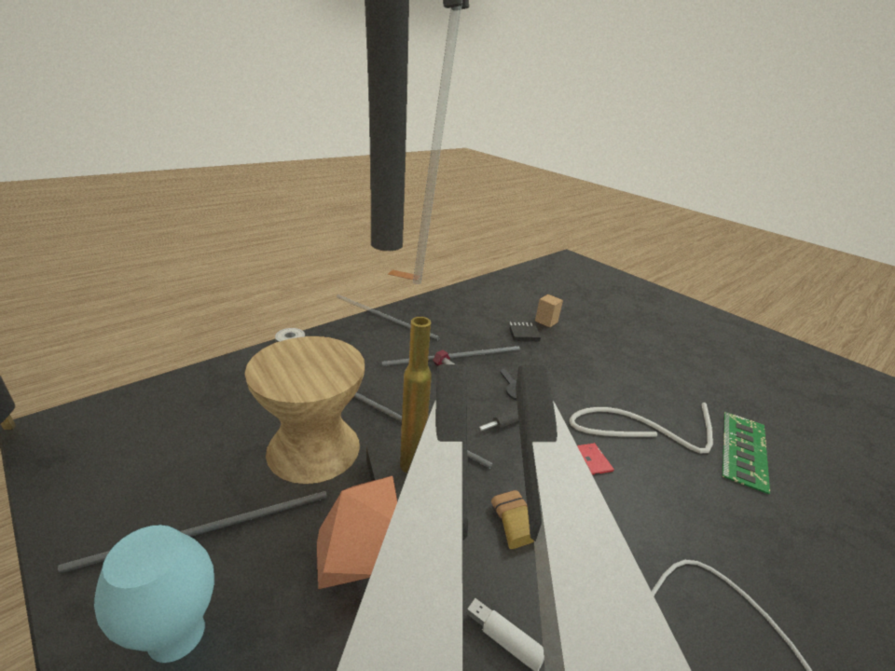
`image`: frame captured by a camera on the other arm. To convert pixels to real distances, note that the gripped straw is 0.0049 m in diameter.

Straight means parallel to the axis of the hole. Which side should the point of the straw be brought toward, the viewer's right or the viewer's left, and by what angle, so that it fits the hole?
The viewer's right, 5°
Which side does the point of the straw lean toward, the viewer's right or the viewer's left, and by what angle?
The viewer's left, 5°
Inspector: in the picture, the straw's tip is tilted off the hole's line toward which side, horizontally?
Left
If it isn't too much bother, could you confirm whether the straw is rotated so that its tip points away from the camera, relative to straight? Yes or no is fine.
No
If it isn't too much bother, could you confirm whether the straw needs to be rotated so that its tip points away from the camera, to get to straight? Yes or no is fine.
Yes
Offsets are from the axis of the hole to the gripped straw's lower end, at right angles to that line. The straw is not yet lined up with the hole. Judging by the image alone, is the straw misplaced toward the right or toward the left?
Toward the left
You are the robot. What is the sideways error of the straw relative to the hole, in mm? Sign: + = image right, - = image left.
-3.8 mm
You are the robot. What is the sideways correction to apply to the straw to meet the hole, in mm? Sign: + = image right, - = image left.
+3.8 mm
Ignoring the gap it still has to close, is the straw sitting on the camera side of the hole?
No
